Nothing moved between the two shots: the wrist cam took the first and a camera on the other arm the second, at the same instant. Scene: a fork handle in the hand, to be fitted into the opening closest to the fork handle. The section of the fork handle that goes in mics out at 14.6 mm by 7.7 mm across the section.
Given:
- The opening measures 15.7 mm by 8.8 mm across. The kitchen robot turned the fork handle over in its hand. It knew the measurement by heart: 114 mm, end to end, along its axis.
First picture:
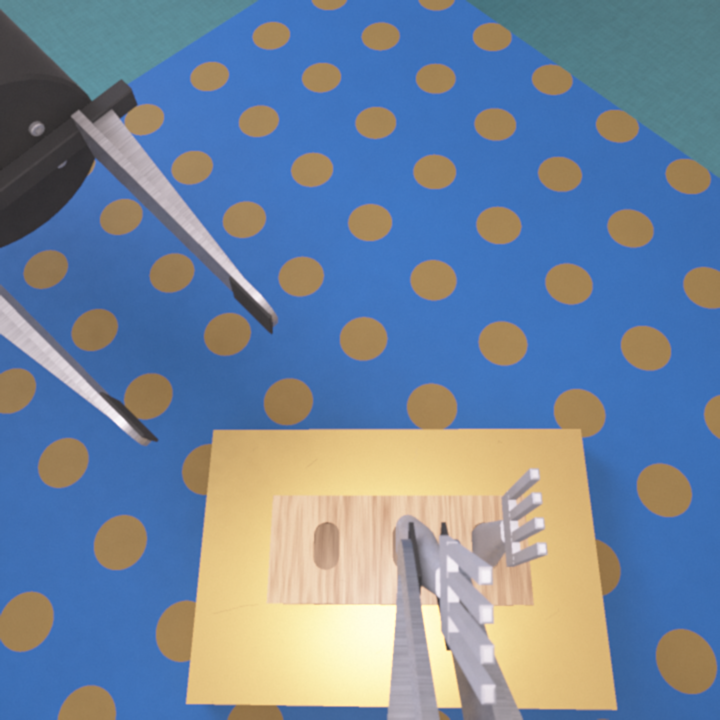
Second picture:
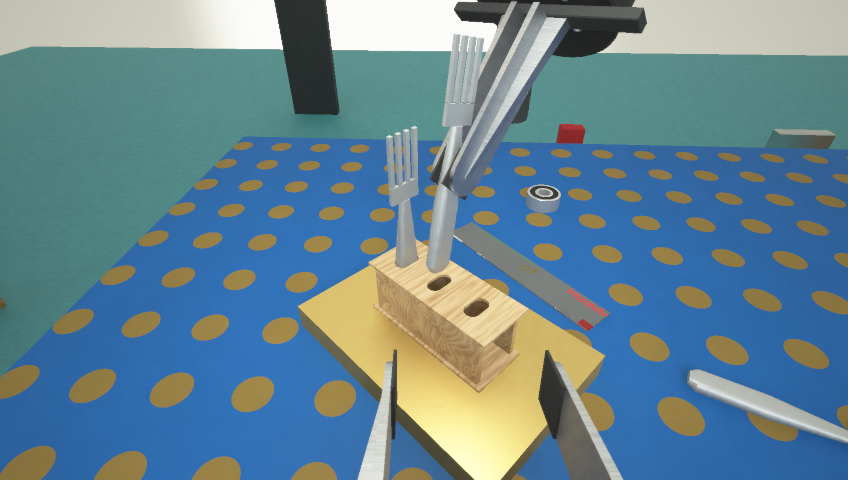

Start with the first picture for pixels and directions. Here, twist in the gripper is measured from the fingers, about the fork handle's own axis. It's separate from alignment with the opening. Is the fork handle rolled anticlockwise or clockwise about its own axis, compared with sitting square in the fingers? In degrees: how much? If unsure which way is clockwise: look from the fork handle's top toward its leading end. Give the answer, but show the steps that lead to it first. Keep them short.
Across its leading end, its midline runs from [399, 536] to [413, 536]
Square in the fingers, that would run from [399, 536] to [413, 536]
So it's rolled about 0°
Answer: 0°
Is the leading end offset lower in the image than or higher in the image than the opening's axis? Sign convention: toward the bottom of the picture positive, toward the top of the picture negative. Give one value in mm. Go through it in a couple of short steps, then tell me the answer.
Leading end at [406, 536], opening at [405, 545]
Gap along the axis ≈ 9.8 mm
Pushed straight in, it lands at [405, 539]
Its miss has a component of 6.1 px toward the top of the picture
Scale that way ≈ 3.06 px/mm
Offset = 6.1 / 3.06 = 2.0 mm
Answer: -2.0
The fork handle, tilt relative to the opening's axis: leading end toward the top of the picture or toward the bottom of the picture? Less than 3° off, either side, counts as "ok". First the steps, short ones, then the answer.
Leading end at [406, 536]
50 mm back along its center line: [427, 561]
If it were straight, that would be at [412, 513]
The difference has a component of 47.1 px toward the bottom of the picture
At about 4.18 px/mm, that's 47.1 / 4.18 = 11.3 mm
Its top leans asin(11.3 / 50) = 13° that way, so its leading end points toward the top of the picture
Answer: Up
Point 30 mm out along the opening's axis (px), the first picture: [408, 535]
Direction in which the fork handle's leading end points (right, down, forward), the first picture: [-0.03, 0.16, 0.99]
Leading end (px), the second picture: [436, 270]
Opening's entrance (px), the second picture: [439, 282]
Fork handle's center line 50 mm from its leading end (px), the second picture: [449, 180]
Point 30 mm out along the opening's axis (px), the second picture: [440, 238]
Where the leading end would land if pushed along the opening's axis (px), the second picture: [436, 283]
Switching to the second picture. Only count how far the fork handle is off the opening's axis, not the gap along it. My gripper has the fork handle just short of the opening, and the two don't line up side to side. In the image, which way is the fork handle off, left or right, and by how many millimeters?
Left, 1.5 mm
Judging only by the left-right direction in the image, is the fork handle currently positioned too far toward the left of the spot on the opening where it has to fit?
Yes
